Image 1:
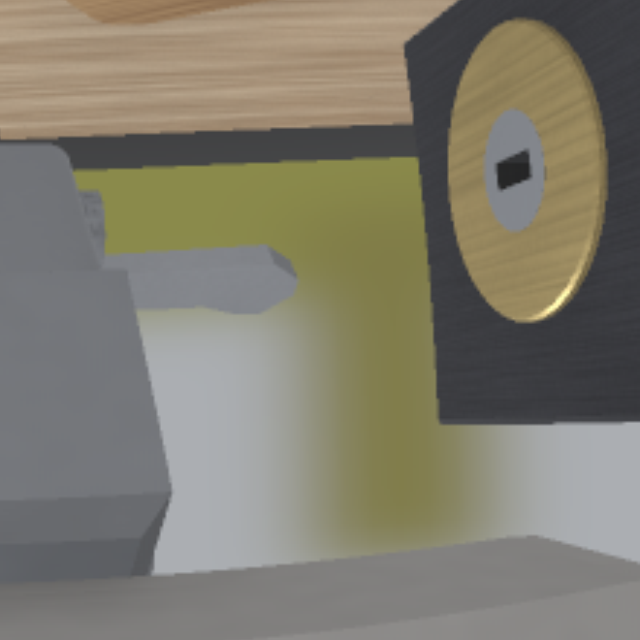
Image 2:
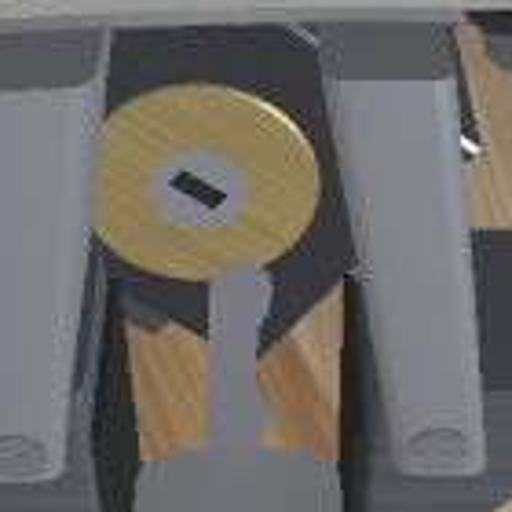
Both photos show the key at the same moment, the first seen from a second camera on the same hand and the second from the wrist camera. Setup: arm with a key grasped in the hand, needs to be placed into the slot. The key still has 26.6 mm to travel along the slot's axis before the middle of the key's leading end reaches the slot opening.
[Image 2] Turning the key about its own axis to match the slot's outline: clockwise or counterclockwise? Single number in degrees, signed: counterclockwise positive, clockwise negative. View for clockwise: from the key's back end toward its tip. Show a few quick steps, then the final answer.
Across its tip, its midline runs from (232, 269) to (250, 269)
Matched to the slot, that would run from (234, 265) to (248, 273)
So it's rolled about 38° counterclockwise
Answer: -38
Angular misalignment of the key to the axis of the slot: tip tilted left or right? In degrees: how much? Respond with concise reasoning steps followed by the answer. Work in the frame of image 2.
Tip at (241, 269)
30 mm back along its center line: (239, 456)
If it were straight, that would be at (239, 465)
The difference has a component of 0.7 px left
At about 10.33 px/mm, that's 0.7 / 10.33 = 0.1 mm
Its back end leans asin(0.1 / 30) = 0° that way
Answer: 0°
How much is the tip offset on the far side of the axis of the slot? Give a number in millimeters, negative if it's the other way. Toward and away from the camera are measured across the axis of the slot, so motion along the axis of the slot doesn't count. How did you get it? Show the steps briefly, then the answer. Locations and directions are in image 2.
Image 2: tip at (241, 269), slot at (197, 189)
Image 1: tip at (292, 277), slot at (513, 170)
Let g be the gap along the axis, d the offset away from image 2's camera, and s the offset to the right in image 2
s ≈ 5.5 mm
In image 2 it looks 8.7 mm out along the axis: 0.59 g + 0.81 d - 0.02 s = 8.7
In image 1 it looks 21.6 mm out along the axis: 0.86 g + 0.37 d + 0.36 s = 21.6
Solving: g = 26.4 mm, d = -8.4 mm
Answer: -8.4
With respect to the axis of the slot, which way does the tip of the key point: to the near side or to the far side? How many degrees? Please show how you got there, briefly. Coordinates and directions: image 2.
Tip at (241, 269)
30 mm back along its center line: (239, 456)
If it were straight, that would be at (239, 465)
The difference has a component of 9.0 px to the near side
At about 7.01 px/mm, that's 9.0 / 7.01 = 1.3 mm
Its back end leans asin(1.3 / 30) = 2° that way, so its tip points to the far side
Answer: 2° to the far side
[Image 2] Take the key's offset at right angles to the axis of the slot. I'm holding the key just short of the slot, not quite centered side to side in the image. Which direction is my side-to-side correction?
Leftward.
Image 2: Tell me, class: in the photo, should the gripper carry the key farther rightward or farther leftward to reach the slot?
It should carry it farther leftward.
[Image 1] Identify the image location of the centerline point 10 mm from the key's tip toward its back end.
(194, 284)
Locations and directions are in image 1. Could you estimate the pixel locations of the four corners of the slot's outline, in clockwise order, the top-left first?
(495, 163), (528, 148), (532, 177), (499, 191)
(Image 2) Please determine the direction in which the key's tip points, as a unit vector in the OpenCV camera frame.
[0.00, -0.78, 0.63]
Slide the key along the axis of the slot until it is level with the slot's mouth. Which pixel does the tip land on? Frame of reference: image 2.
(243, 137)
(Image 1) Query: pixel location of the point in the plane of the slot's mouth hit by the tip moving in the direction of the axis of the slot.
(524, 266)
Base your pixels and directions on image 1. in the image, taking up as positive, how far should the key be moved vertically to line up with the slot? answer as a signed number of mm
+10.0 mm
